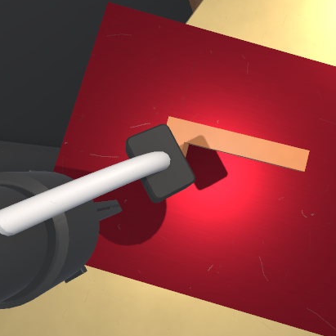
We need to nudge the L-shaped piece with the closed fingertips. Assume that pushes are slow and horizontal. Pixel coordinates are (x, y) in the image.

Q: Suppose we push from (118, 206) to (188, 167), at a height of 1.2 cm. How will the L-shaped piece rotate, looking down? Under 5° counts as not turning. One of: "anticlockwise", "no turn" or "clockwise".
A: no turn
